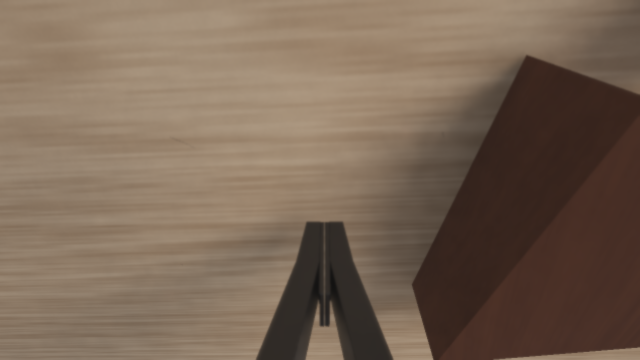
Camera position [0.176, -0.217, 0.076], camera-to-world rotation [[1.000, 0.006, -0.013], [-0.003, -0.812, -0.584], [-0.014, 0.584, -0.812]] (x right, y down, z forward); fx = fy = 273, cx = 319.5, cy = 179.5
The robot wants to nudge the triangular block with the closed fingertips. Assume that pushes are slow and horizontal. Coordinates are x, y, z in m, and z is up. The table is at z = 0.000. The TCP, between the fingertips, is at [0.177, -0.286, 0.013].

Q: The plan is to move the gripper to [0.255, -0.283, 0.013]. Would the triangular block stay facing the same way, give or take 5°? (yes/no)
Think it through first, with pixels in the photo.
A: The push goes from [324, 238] to [568, 233].
In the photo, it goes mostly right.
The center of mass is at [521, 261]. Projected to the push's height, it's at [516, 254].
The push's line passes above the center of mass.
Pushing right, above the center of mass, turns it clockwise.
Answer: no
